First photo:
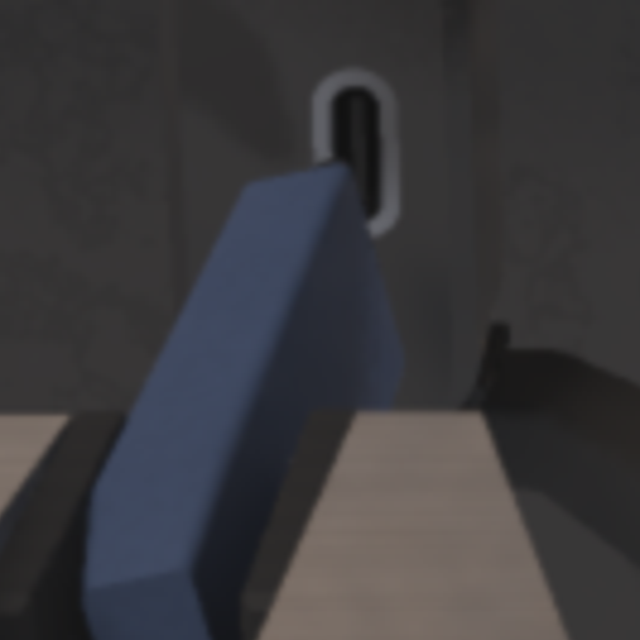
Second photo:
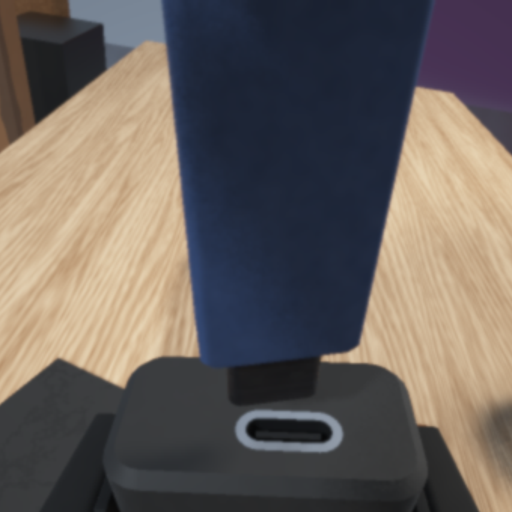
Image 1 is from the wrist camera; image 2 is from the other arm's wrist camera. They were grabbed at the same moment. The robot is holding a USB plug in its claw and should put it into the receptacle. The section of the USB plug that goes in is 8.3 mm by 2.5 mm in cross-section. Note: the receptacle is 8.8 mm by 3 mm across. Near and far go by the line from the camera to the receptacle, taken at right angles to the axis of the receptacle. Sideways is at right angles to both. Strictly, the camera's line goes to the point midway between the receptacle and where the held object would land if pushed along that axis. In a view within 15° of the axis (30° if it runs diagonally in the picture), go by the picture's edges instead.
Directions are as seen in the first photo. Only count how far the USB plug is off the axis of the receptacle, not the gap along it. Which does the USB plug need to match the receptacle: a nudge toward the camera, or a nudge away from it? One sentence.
It needs a nudge toward the camera.
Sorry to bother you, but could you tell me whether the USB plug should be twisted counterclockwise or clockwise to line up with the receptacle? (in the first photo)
Clockwise
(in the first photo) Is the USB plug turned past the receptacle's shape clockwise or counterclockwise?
counterclockwise
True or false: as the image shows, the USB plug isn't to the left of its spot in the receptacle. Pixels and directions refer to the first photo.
True
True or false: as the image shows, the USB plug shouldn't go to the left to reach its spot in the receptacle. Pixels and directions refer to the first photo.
False
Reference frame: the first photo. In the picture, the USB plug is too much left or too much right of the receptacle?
Too much right
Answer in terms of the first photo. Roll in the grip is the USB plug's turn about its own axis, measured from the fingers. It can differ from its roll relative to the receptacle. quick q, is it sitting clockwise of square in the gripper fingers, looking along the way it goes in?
no
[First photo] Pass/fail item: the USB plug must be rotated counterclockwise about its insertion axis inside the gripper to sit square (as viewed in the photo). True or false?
False
